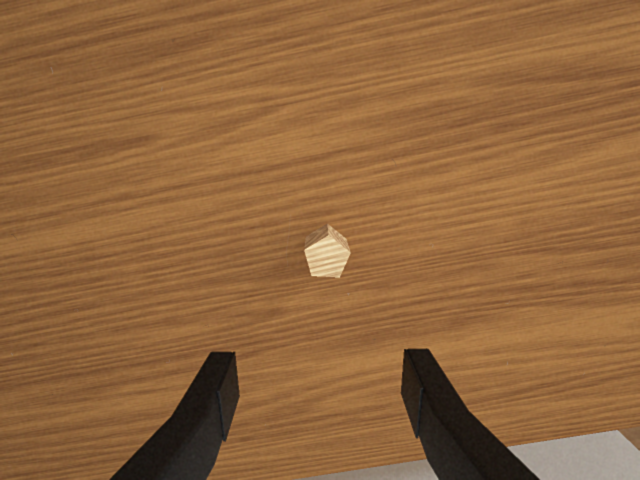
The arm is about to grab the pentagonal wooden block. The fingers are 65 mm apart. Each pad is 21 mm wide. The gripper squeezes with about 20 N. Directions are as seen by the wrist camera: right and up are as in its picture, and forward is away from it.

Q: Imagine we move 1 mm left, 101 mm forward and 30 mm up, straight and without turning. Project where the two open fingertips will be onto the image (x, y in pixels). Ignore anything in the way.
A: [272, 271] and [364, 270]

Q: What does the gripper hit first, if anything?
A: Nothing

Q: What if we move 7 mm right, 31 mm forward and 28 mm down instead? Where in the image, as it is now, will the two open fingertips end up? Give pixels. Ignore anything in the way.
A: [267, 404] and [399, 402]

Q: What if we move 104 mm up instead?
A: [237, 110] and [402, 108]

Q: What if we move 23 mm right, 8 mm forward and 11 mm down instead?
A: [296, 391] and [450, 389]

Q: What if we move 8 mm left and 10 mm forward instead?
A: [224, 364] and [377, 362]

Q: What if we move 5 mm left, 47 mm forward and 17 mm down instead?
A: [251, 368] and [371, 366]

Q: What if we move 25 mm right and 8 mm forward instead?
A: [302, 365] and [456, 363]

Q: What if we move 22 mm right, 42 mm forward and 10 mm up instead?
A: [299, 321] and [423, 319]

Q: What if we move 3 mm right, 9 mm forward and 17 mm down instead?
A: [249, 405] and [402, 402]
